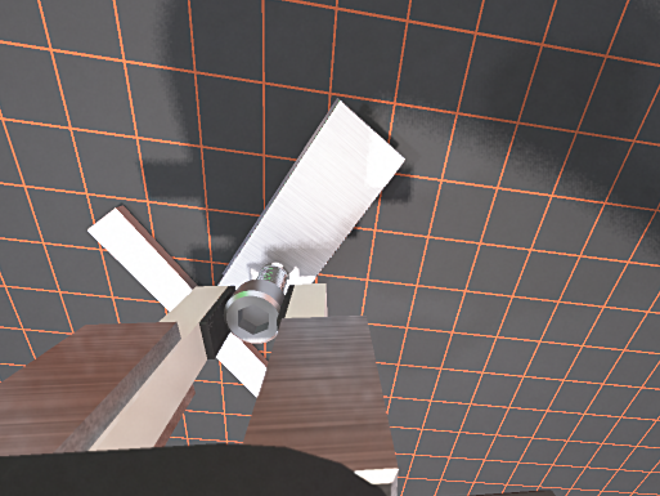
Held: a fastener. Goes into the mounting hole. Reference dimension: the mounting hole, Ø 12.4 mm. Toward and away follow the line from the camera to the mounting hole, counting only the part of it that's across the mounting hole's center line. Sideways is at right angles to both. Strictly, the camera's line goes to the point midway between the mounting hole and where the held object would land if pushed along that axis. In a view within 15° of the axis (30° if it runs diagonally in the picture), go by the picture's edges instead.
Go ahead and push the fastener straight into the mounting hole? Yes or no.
Yes. It's lined up and straight, so slide it straight in.

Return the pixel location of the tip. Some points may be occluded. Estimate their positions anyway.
[274, 277]

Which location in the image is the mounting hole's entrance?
[274, 276]

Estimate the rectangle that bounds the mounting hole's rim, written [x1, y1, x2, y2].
[259, 262, 289, 290]

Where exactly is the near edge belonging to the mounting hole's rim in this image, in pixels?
[280, 264]

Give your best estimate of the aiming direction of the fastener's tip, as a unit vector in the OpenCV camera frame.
[-0.08, -0.41, 0.91]

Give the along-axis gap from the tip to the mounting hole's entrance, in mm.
1.4

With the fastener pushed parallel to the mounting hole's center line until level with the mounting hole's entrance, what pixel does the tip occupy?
[274, 276]

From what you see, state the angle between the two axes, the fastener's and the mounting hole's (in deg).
0
